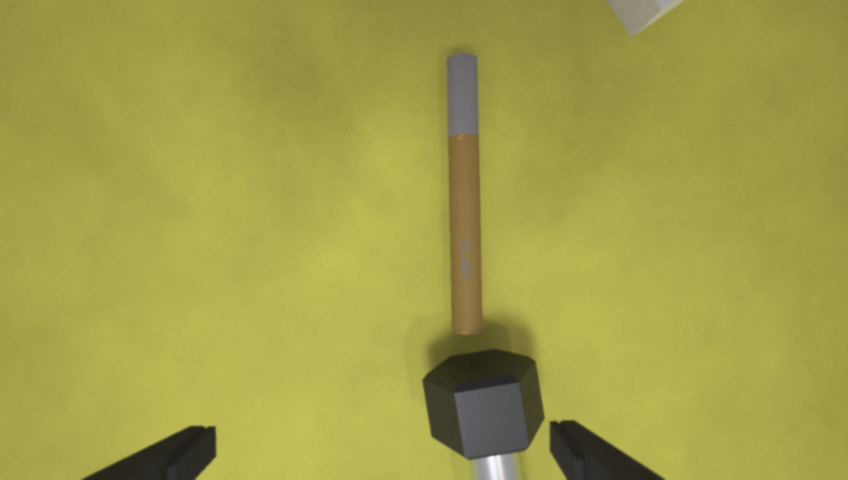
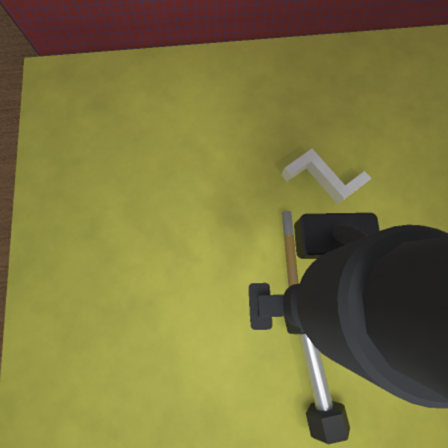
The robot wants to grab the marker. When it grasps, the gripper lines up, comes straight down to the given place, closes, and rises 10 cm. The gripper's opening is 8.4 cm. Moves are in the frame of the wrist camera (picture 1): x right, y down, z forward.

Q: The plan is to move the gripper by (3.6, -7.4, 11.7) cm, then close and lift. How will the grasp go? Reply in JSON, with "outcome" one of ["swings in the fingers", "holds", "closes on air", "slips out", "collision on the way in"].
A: {"outcome": "holds"}

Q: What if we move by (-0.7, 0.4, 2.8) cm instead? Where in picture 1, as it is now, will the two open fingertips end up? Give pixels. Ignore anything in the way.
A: (237, 411) and (500, 407)

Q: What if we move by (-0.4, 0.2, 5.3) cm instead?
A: (273, 380) and (497, 377)

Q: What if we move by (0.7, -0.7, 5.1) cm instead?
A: (302, 358) and (528, 355)
